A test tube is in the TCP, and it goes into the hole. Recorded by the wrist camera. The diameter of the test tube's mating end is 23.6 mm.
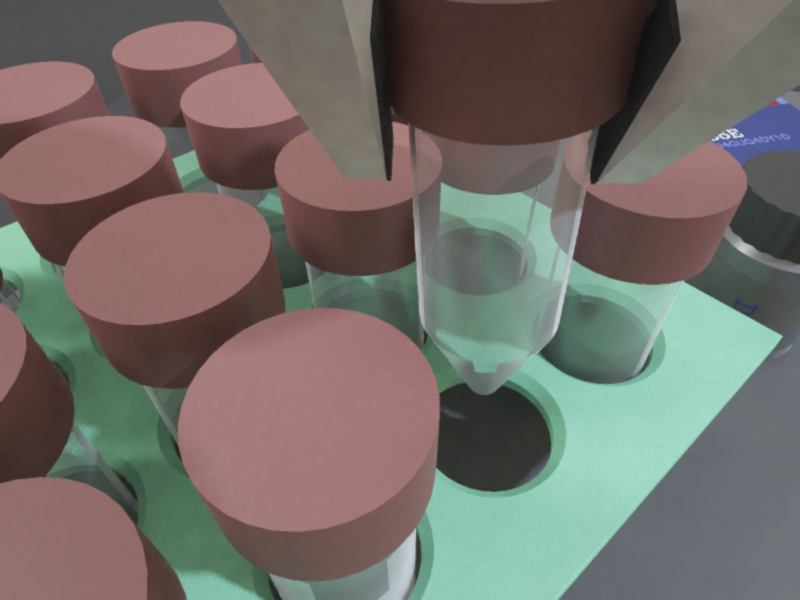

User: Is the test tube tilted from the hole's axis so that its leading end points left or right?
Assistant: Right

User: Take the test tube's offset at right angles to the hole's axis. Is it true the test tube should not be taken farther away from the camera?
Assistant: Yes

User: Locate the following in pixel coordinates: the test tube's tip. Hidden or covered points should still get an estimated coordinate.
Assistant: (483,382)

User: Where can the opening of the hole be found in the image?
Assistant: (486,422)

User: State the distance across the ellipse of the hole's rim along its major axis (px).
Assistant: 138

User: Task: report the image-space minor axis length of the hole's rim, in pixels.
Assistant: 115

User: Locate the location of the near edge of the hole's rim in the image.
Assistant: (476,484)

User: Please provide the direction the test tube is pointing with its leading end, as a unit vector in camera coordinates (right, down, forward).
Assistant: [0.07, 0.70, 0.71]

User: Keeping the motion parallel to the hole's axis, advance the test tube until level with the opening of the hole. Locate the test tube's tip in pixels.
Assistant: (482,387)
